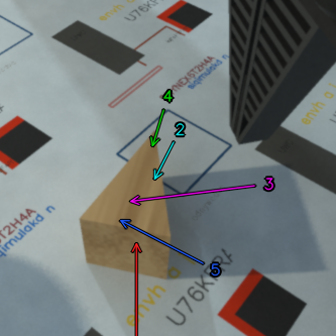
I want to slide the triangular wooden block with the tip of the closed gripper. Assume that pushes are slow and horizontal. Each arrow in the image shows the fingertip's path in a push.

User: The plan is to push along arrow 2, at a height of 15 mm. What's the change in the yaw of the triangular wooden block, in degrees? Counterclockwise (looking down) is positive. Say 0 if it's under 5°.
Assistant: 13
